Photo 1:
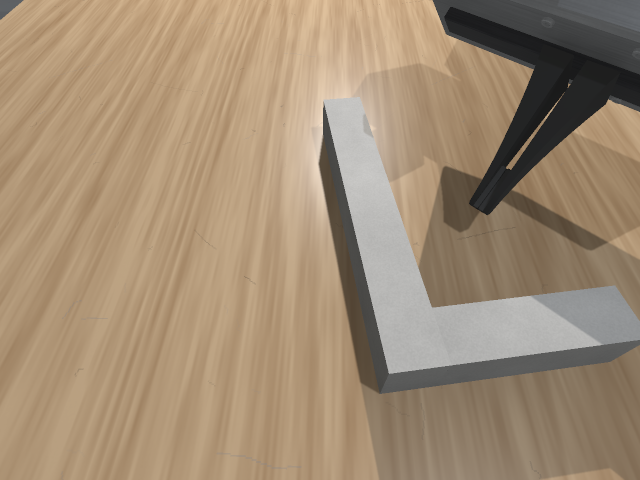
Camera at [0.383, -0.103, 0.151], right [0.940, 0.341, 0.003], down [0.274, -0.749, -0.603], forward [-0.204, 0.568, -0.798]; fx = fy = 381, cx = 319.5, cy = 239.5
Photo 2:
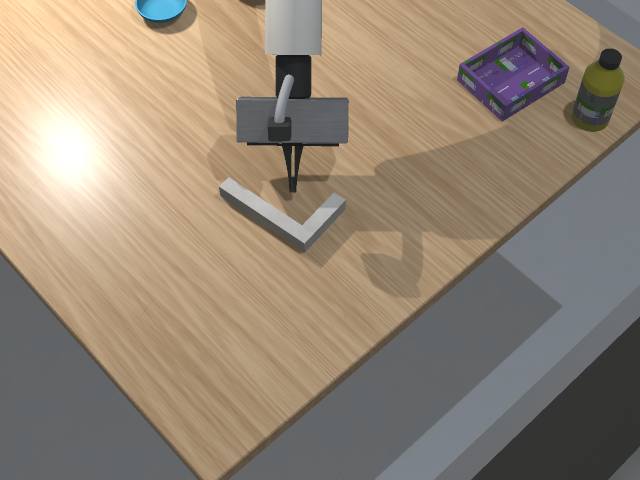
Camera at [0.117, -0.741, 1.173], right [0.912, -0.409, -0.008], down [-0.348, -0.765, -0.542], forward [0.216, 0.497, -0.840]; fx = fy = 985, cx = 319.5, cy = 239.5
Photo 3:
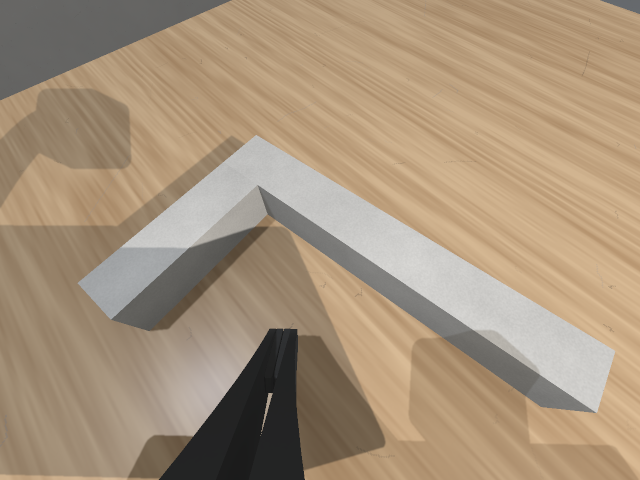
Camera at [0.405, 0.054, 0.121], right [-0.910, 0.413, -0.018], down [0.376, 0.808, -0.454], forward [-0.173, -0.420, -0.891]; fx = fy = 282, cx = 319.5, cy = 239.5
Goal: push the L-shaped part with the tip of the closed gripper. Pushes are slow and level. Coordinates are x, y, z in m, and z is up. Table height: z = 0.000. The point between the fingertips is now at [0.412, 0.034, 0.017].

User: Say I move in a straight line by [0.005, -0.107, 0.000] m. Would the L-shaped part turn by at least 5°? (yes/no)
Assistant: yes

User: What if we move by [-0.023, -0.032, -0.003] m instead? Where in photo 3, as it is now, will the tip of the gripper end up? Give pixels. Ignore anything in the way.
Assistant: [309, 242]

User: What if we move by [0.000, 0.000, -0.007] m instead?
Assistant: [286, 338]
